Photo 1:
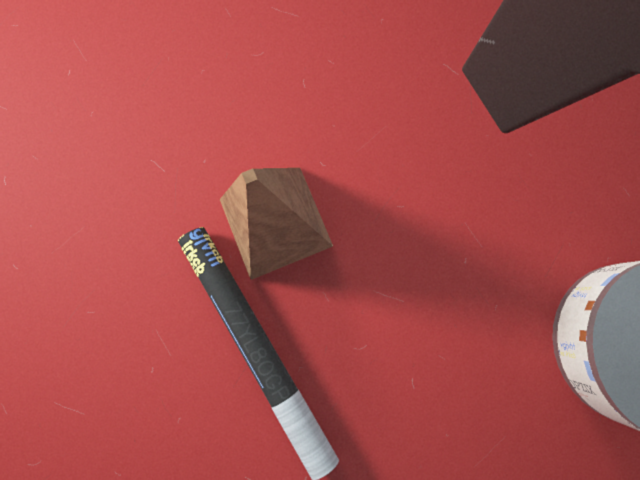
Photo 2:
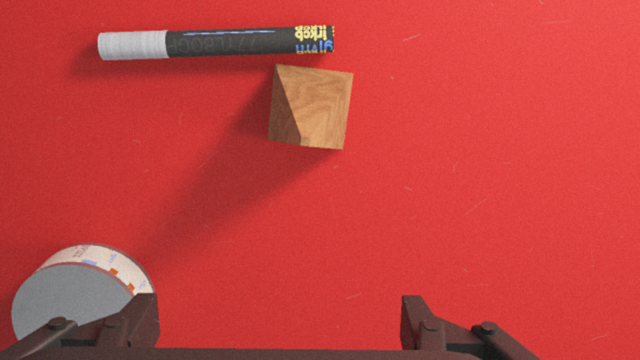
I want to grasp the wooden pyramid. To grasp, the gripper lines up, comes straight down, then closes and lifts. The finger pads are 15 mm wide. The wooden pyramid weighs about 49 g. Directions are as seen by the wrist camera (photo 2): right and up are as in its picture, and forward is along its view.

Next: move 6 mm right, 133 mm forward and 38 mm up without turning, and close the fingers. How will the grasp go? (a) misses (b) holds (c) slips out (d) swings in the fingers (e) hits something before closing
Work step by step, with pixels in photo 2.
Open fingertips: [240, 185] and [378, 186]
Their height above the table: 72 mm
Way in: clear.
Between the pads: nothing. They close 15 mm to the side of it.
Answer: a
